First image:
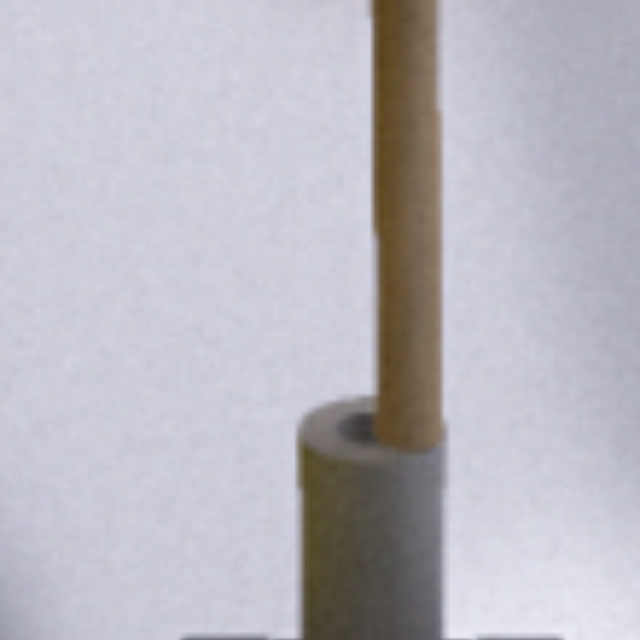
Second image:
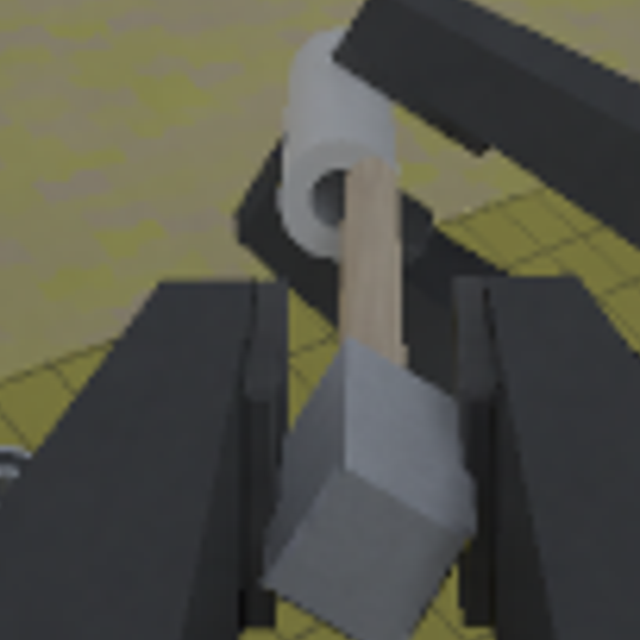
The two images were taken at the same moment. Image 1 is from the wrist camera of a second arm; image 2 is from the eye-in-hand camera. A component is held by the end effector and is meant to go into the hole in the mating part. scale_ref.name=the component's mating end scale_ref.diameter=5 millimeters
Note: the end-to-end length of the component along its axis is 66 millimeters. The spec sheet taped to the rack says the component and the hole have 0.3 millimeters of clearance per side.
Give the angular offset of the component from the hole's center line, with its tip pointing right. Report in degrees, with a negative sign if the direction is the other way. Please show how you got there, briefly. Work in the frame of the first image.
Tip at (409, 436)
30 mm back along its center line: (405, 42)
If it were straight, that would be at (411, 44)
The difference has a component of 5.4 px left
At about 13.86 px/mm, that's 5.4 / 13.86 = 0.4 mm
Its back end leans asin(0.4 / 30) = 1° that way, so its tip points right
=> 1
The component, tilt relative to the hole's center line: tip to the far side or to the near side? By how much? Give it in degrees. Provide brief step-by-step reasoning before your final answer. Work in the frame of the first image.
Tip at (409, 436)
30 mm back along its center line: (405, 42)
If it were straight, that would be at (411, 44)
The difference has a component of 1.3 px to the far side
At about 3.34 px/mm, that's 1.3 / 3.34 = 0.4 mm
Its back end leans asin(0.4 / 30) = 1° that way, so its tip points to the near side
=> 1° to the near side
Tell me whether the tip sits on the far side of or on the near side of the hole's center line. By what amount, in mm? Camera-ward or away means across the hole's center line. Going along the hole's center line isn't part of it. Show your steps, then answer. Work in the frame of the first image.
The first image: tip at (409, 436), hole at (372, 428)
The second image: tip at (371, 184), hole at (339, 199)
Let g be the gap along the axis, d the offset away from the first image's camera, and s the offset to the right in the first image
s ≈ 2.8 mm
In the first image it looks -0.6 mm out along the axis: 0.91 g + 0.43 d = -0.6
In the second image it looks 3.0 mm across the axis (right is positive): -0.84 d + 0.54 s = 3.0
Solving: g = 0.2 mm, d = -1.8 mm
=> 1.8 mm to the near side
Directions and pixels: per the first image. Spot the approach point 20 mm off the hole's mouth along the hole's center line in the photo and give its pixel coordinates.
(372, 172)
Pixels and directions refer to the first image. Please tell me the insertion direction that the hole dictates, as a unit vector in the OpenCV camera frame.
[0.00, 0.99, 0.16]
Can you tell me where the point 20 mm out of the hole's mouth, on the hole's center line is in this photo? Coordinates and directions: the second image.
(339, 284)
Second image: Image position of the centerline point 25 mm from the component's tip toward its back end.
(370, 292)
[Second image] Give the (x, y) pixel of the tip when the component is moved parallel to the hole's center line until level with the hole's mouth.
(371, 183)
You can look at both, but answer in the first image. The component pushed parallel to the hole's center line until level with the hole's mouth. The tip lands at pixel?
(409, 438)
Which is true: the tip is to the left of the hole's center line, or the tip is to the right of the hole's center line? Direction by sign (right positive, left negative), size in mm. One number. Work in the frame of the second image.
3.0
